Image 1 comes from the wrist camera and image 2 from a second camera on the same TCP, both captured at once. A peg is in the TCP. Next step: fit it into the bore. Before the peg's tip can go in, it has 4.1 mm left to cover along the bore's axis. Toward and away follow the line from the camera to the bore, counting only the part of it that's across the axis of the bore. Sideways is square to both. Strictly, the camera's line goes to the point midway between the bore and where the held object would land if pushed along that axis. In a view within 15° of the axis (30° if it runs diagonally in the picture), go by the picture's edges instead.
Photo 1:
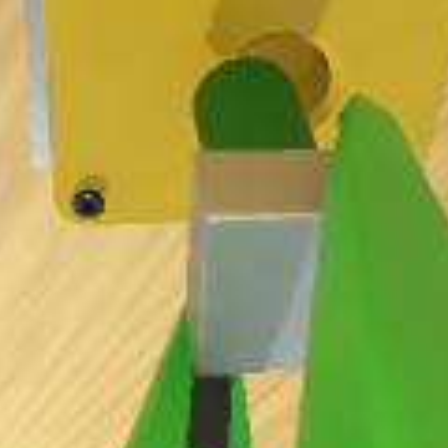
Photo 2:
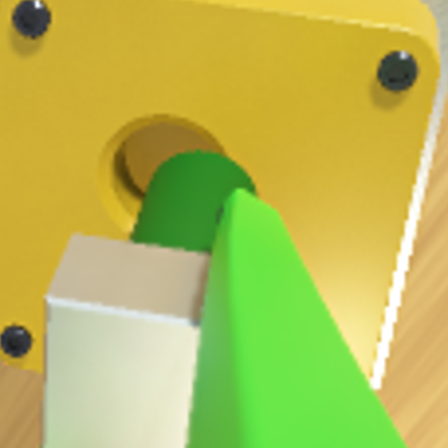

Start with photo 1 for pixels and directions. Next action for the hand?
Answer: Swing the peg's back end 7° away from the camera, pivoting on its tip. Move the peg 6 mm right and 2 mm away from the camera. Then push it straight in.
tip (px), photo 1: [245, 105]
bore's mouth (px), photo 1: [280, 89]
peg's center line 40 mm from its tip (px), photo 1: [292, 268]
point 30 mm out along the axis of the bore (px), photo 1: [321, 220]
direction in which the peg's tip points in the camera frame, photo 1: [-0.14, -0.59, 0.79]
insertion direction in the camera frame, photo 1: [-0.16, -0.69, 0.71]
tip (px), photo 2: [202, 201]
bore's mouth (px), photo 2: [164, 182]
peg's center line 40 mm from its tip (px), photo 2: [154, 371]
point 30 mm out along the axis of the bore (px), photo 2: [122, 270]
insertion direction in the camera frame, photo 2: [0.20, -0.49, 0.85]
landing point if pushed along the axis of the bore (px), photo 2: [206, 190]
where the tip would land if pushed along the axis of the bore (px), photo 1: [240, 88]
